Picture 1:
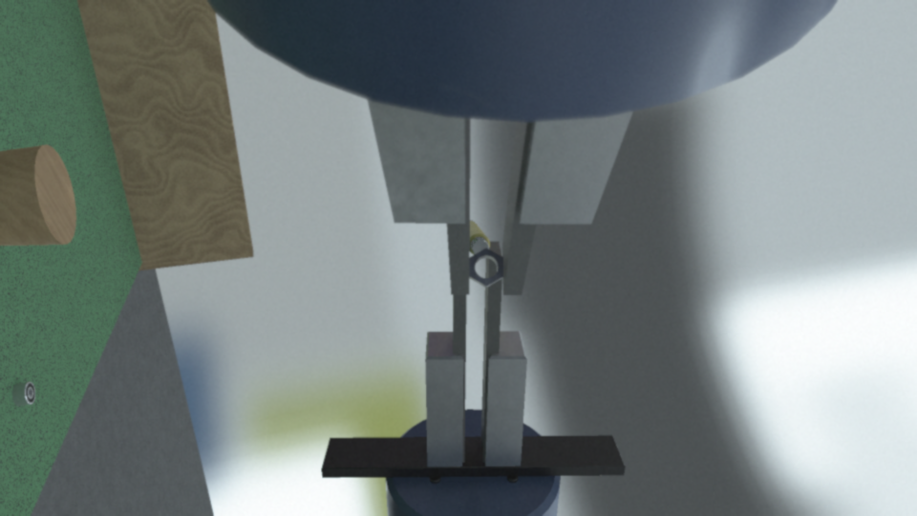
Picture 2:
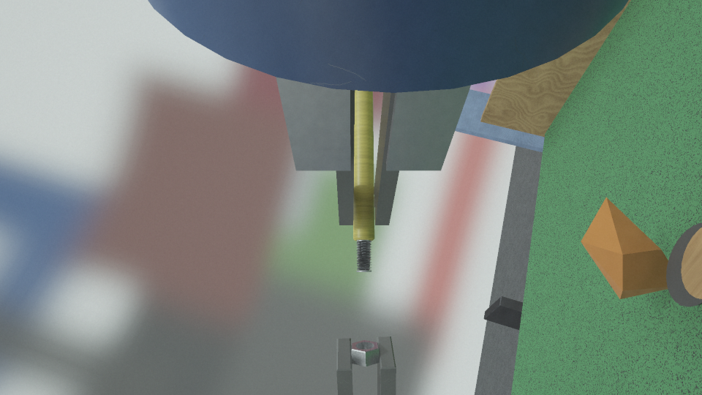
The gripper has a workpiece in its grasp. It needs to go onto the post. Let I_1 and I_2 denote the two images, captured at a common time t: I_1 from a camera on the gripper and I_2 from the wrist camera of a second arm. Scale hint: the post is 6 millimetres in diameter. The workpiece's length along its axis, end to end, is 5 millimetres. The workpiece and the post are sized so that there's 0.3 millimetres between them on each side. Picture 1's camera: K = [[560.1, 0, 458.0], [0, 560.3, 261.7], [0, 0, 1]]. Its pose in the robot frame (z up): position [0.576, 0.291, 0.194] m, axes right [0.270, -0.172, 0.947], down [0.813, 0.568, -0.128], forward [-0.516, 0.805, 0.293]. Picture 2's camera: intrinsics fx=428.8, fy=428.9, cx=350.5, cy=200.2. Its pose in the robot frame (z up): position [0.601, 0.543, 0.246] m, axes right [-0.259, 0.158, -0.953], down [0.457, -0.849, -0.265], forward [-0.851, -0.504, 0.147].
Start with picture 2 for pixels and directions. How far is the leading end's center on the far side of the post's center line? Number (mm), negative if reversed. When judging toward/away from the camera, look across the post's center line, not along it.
-3.5
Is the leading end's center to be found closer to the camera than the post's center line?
Yes
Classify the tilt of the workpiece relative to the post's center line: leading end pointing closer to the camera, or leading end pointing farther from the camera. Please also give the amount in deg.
Closer, 15 deg
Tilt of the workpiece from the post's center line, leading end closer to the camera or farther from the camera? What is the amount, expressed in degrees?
Closer, 15 deg
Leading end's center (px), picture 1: (485, 269)
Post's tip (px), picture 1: (480, 248)
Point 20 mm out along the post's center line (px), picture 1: (484, 255)
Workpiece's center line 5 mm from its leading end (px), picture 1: (486, 266)
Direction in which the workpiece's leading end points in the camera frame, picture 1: [0.01, 0.14, 0.99]
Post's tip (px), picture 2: (364, 271)
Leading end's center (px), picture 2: (364, 345)
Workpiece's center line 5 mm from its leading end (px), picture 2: (365, 359)
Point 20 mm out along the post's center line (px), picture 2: (364, 327)
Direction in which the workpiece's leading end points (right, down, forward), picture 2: [-0.03, -1.00, -0.06]
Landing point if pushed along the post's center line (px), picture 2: (364, 271)
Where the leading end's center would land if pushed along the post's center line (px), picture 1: (480, 258)
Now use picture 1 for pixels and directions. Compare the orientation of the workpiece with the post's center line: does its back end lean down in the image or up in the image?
Up
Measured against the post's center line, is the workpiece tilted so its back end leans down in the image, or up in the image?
Up
